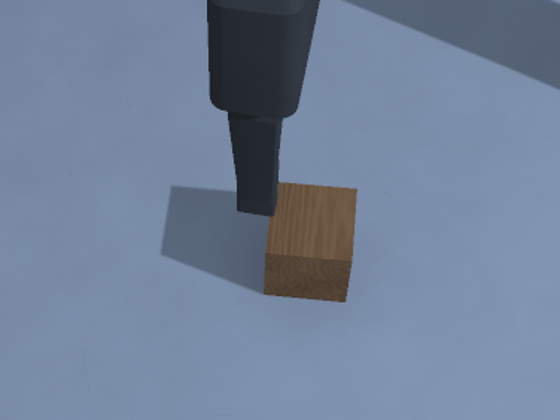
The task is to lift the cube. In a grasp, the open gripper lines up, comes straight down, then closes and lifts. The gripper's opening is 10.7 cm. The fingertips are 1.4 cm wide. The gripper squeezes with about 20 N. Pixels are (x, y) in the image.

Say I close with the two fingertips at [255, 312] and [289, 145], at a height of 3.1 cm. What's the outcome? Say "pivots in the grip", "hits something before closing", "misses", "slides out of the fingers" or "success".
success
